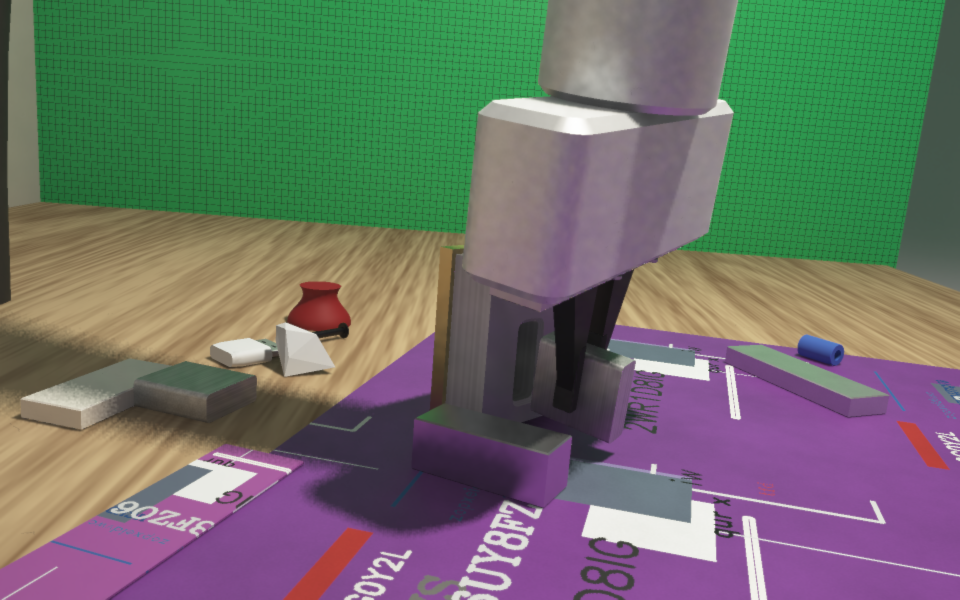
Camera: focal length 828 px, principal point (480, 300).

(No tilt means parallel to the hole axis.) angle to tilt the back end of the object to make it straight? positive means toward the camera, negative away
+11°
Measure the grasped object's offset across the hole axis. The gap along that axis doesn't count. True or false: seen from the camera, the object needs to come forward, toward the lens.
False
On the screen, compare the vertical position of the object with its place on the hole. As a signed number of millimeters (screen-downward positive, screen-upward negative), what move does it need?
-2 mm
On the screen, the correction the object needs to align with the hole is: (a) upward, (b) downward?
(a) upward
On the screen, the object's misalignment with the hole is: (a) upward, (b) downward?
(b) downward
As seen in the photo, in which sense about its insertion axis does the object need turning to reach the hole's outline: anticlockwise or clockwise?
clockwise
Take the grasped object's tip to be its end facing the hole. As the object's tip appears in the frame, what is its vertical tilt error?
Tip tilted up
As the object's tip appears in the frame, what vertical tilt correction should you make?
Tip tilted down
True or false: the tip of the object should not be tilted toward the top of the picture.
True
